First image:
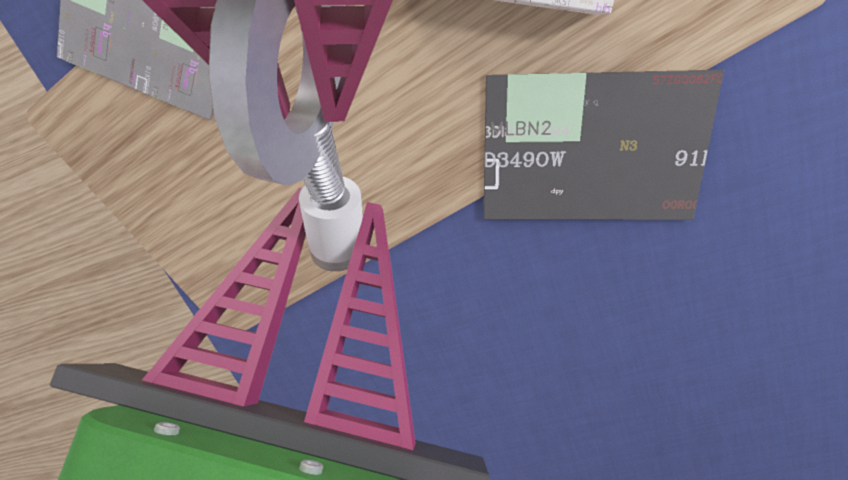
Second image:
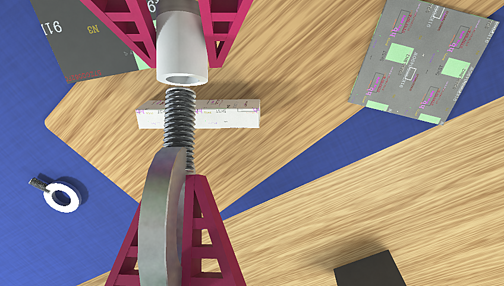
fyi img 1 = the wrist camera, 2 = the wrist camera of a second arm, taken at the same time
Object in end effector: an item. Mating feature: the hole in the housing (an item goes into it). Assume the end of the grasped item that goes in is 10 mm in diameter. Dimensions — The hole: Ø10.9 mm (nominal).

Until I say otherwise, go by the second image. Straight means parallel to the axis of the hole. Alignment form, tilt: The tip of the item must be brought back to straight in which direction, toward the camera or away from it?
The tip must be brought back 10.5° toward the camera.

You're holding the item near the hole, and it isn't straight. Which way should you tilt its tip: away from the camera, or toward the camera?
toward

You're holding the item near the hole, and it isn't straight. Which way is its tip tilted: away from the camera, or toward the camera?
away

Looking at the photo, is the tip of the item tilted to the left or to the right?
To the right.

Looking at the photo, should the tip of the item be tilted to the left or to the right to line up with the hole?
To the left.

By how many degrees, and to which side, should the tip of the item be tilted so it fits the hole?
2.5° to the left

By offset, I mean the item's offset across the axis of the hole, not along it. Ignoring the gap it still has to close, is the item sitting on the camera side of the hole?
Yes

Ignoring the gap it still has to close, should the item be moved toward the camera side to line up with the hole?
No

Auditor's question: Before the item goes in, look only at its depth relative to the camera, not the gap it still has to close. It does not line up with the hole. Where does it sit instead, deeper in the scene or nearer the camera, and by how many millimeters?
Nearer the camera, 2.0 mm
